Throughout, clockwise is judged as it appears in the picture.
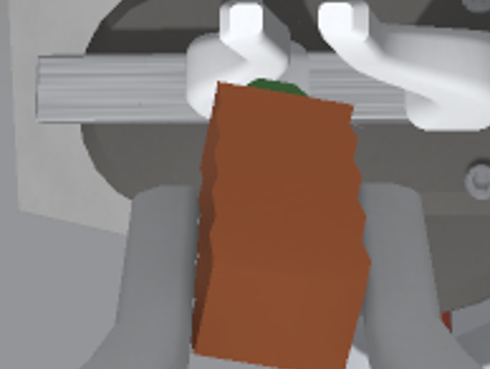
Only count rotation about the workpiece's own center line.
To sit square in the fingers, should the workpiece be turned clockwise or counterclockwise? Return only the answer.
Counterclockwise

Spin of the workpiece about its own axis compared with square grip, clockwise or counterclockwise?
Clockwise
